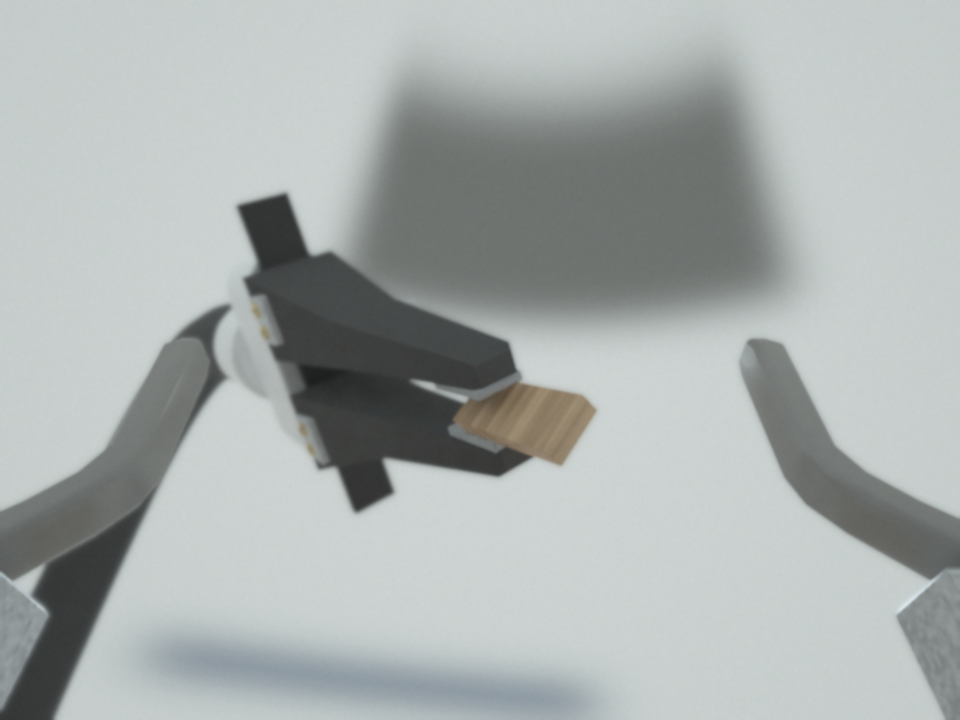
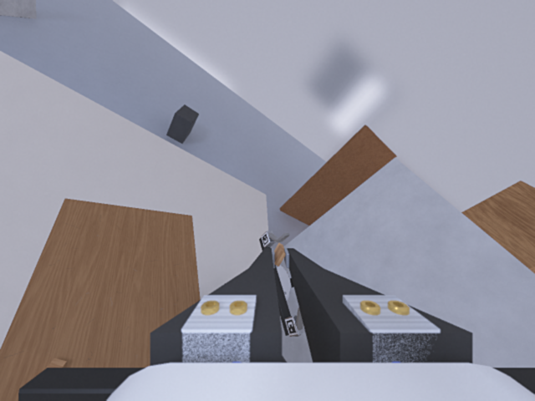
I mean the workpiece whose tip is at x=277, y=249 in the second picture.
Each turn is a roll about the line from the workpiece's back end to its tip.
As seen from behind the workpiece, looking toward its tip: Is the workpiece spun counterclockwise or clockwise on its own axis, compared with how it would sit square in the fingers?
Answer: Clockwise

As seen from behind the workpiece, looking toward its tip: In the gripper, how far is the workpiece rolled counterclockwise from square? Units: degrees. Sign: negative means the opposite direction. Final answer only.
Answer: -30

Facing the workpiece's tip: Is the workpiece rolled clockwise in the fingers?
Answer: No

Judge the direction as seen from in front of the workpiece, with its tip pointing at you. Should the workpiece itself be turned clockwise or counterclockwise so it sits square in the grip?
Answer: Clockwise
